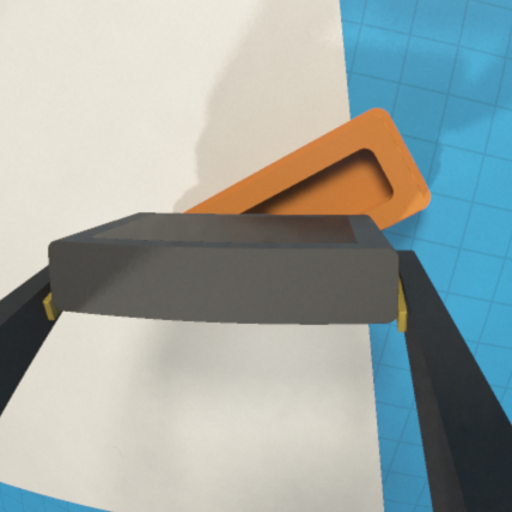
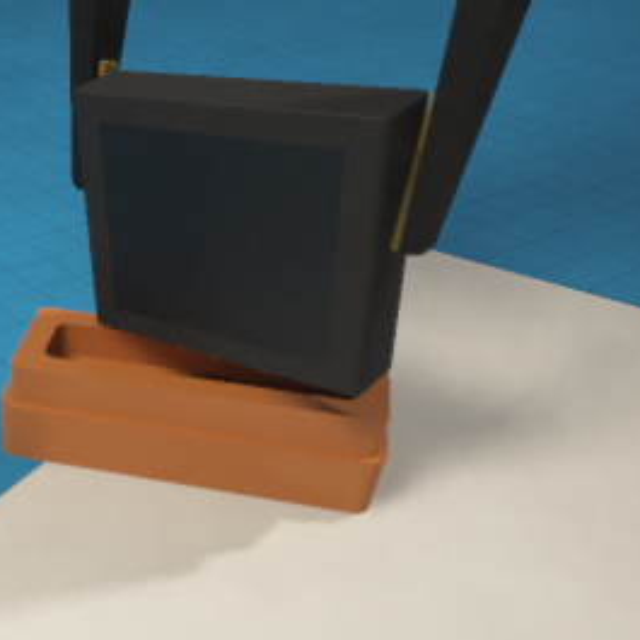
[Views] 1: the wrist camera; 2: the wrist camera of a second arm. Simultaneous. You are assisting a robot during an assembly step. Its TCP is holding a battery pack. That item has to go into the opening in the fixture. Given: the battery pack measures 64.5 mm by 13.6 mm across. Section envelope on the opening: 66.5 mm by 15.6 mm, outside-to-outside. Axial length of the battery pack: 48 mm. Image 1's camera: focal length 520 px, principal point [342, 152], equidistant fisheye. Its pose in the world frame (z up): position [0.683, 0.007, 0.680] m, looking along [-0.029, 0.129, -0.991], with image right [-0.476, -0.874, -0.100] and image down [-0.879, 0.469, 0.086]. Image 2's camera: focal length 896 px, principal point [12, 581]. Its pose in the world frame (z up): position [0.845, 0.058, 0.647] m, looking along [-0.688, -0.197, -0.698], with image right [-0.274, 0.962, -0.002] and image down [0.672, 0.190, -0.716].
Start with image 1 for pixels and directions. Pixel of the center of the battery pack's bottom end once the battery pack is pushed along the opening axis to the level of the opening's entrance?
[255, 234]
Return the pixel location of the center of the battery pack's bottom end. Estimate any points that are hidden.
[249, 239]
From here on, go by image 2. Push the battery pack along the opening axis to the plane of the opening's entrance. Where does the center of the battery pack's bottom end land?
[227, 364]
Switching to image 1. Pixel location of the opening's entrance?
[274, 227]
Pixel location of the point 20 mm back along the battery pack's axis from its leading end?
[237, 254]
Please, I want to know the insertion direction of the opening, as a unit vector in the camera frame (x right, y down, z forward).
[0.10, -0.09, 0.99]
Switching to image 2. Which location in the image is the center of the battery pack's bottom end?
[231, 342]
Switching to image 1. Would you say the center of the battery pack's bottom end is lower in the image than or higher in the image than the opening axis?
lower
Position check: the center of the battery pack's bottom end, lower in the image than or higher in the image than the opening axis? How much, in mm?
2.2 mm lower
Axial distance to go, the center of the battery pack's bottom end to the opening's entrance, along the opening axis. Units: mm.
5.4 mm
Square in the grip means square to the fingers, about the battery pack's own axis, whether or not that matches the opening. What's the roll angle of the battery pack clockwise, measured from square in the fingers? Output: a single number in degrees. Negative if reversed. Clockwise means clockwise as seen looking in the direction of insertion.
1
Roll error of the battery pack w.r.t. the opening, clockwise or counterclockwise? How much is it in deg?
28° clockwise
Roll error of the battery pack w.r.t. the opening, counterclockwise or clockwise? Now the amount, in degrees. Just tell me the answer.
28° clockwise
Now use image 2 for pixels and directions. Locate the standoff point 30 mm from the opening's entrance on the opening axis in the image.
[222, 220]
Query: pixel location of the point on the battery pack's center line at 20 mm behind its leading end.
[231, 248]
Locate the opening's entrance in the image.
[200, 359]
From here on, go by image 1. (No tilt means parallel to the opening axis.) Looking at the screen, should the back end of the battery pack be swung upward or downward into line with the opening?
downward
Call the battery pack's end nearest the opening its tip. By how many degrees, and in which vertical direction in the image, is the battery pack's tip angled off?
5° down
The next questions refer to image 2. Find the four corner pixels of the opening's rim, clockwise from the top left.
[58, 321], [360, 363], [359, 402], [41, 355]
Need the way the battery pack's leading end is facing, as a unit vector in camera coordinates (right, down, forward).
[0.16, 0.73, 0.66]
